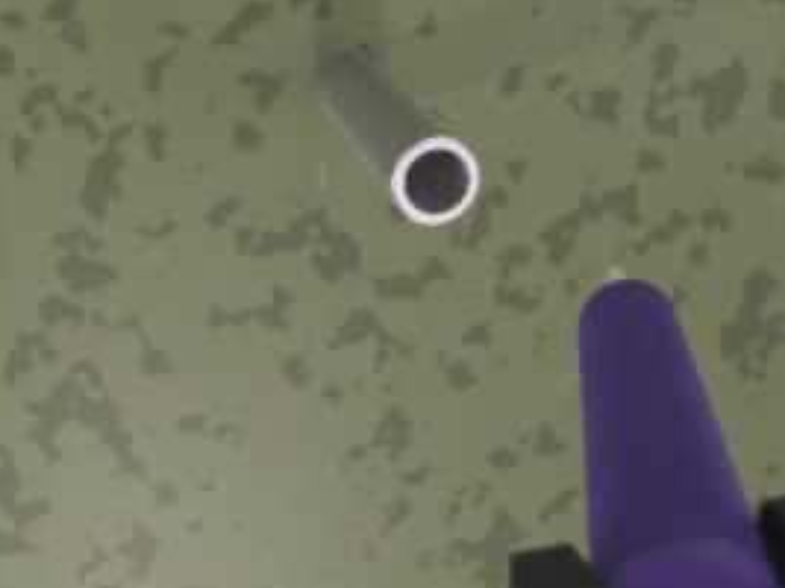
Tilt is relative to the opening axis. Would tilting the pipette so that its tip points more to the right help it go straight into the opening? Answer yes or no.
no
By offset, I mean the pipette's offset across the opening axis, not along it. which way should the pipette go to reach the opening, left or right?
left
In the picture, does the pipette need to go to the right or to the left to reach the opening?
It needs to go to the left.
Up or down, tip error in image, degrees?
Down 9°
